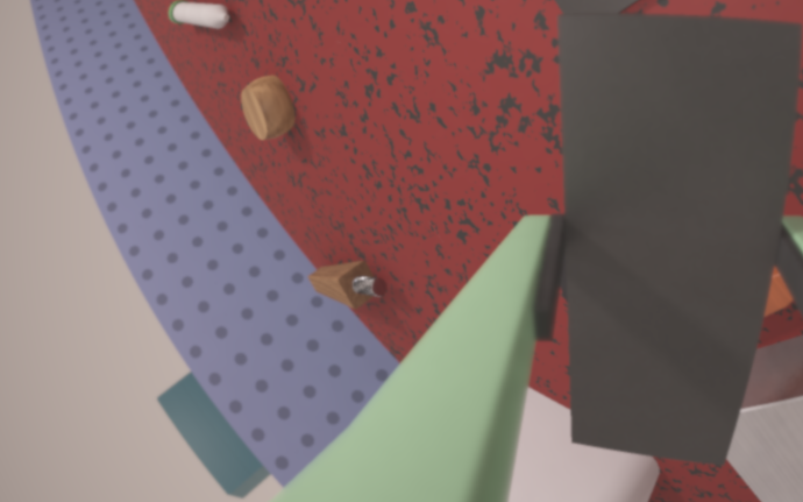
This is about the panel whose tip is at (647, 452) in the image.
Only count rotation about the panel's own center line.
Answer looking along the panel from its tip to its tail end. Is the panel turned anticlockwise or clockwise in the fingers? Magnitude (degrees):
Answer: anticlockwise, 12.0°
